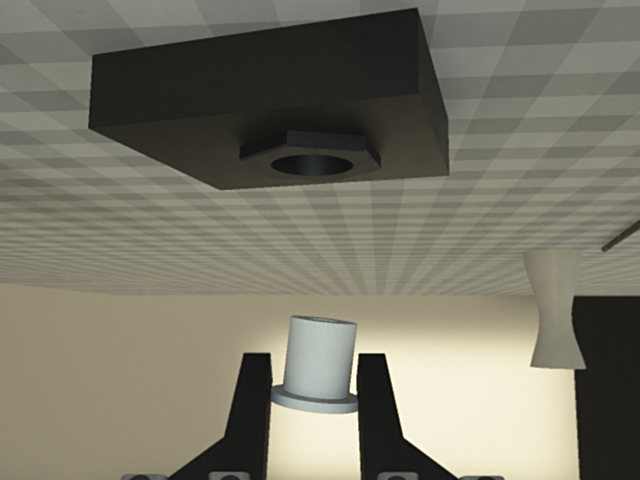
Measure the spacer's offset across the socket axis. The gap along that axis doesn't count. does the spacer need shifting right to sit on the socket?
no
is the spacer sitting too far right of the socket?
yes
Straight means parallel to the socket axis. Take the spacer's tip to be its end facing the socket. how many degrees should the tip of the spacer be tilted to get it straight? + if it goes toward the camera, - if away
-4°
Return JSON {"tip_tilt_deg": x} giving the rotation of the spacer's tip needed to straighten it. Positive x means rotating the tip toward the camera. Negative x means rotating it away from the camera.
{"tip_tilt_deg": -4}
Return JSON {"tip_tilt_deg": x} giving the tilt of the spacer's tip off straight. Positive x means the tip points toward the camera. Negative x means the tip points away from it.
{"tip_tilt_deg": 4}
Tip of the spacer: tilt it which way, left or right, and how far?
6° to the left
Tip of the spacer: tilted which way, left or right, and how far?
6° to the right
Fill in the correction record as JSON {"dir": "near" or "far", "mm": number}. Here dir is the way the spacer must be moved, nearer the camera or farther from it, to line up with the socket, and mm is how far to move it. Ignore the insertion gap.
{"dir": "near", "mm": 14.9}
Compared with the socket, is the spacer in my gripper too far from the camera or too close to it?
It's too far from the camera.
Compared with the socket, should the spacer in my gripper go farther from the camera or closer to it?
It should go closer to the camera.
